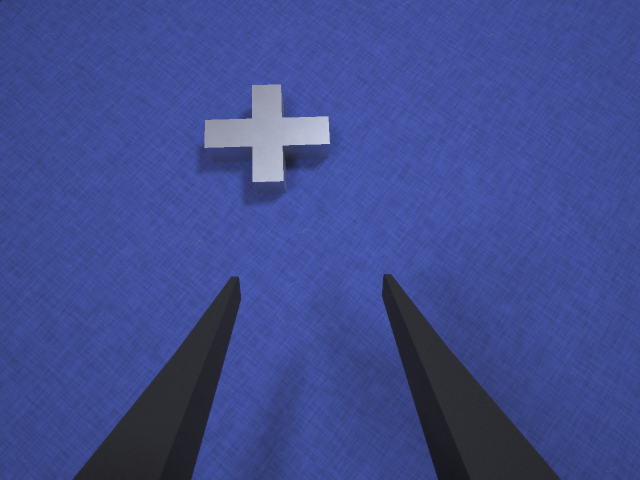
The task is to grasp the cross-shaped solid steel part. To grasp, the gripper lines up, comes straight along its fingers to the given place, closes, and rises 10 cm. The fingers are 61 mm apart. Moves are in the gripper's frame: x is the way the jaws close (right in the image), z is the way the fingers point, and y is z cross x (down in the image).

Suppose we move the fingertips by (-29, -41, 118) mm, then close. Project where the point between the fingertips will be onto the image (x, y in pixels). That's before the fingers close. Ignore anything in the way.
(266, 143)

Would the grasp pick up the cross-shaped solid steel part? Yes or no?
No
